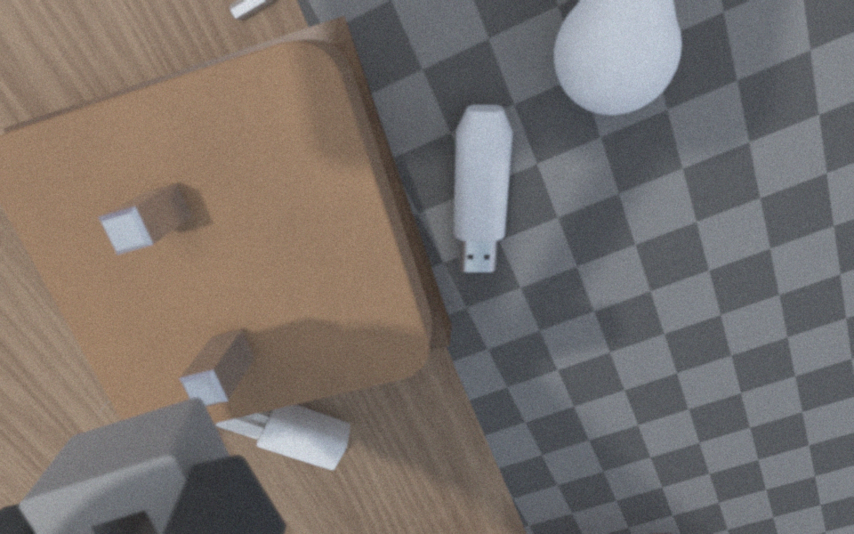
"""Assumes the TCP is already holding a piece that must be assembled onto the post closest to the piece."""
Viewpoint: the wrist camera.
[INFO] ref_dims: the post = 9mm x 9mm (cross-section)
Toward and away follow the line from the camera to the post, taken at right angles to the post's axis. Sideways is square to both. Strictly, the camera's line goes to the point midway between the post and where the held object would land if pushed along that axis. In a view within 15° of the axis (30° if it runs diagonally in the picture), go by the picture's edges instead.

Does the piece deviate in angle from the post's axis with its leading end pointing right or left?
Left
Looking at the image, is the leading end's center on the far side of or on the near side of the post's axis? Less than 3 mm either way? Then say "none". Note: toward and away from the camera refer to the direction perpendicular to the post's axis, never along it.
none
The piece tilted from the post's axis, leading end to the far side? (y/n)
Yes
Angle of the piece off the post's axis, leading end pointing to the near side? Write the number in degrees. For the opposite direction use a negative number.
-7
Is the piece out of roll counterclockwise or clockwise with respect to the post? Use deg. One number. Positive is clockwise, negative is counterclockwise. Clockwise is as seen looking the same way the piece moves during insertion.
0
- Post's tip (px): (202, 392)
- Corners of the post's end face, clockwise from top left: (182, 383), (209, 376), (221, 401), (194, 407)
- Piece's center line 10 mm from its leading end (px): (147, 504)
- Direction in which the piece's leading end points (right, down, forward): [-0.09, -0.32, 0.94]
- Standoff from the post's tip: 25.0 mm
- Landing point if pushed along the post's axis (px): (210, 400)
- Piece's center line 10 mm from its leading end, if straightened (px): (140, 507)
